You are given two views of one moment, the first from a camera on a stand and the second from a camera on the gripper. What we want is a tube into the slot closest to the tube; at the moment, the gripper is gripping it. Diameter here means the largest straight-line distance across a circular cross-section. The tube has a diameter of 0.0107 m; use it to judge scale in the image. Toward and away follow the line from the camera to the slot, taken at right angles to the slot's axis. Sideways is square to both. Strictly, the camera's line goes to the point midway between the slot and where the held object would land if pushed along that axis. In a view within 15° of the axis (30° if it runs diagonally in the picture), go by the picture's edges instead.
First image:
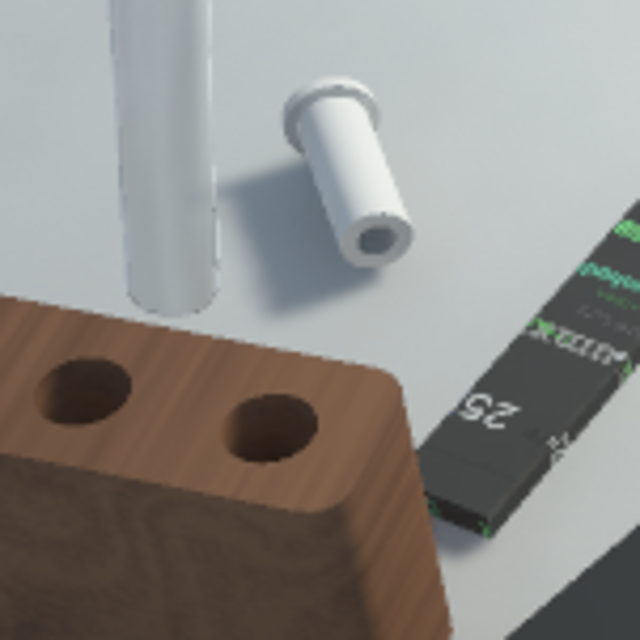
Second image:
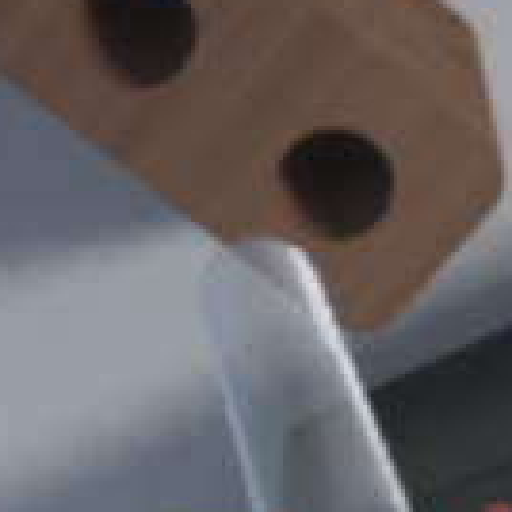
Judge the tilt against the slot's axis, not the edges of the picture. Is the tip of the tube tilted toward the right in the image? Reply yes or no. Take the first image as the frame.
no
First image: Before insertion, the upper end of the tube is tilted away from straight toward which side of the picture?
Right
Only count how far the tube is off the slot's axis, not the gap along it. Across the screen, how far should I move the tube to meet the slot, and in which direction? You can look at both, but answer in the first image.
6.8 mm to the right
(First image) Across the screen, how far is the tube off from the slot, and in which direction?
6.8 mm to the left
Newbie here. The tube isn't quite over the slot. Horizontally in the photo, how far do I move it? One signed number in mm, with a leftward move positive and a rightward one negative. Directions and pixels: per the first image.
-6.8 mm
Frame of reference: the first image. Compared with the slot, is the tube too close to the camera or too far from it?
Too close
